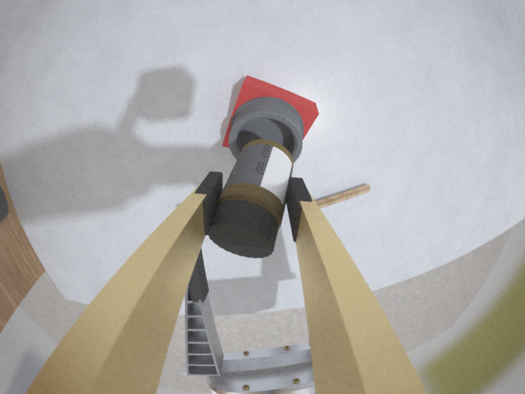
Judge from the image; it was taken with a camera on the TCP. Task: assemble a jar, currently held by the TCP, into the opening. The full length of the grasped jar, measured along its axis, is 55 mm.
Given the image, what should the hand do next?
Swing the jar's rear end 9° right and 2° closer to the camera, pivoting on its leading end. Shift the jar 2 mm left. Then push it straight in.
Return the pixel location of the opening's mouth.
(265, 145)
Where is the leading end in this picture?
(267, 159)
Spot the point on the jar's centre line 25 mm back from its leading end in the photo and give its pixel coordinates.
(256, 191)
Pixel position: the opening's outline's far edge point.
(262, 167)
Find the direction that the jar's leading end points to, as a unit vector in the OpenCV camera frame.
[0.23, -0.75, 0.62]
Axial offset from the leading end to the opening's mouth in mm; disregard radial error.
13 mm
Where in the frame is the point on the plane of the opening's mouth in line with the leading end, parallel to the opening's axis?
(268, 145)
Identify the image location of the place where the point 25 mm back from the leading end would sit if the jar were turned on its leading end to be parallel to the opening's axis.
(264, 191)
